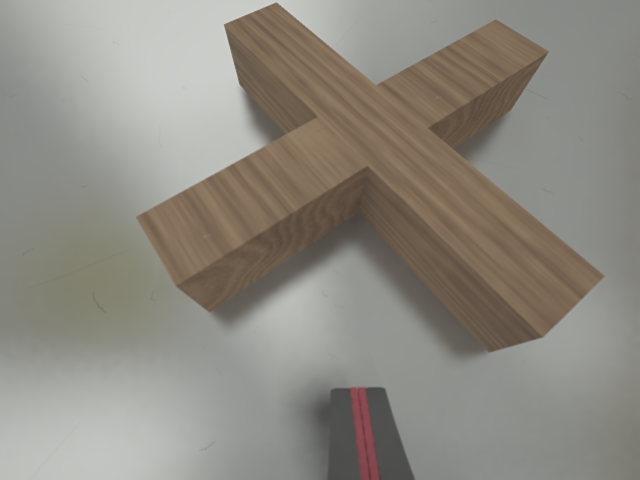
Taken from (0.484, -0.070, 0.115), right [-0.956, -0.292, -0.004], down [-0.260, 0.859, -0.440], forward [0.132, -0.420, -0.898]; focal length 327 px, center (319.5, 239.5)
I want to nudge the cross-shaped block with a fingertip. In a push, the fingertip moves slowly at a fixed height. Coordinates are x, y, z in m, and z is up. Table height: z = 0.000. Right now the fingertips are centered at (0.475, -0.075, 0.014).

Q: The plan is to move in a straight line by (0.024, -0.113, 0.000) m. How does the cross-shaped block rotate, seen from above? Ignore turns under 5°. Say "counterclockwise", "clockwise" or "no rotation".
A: no rotation
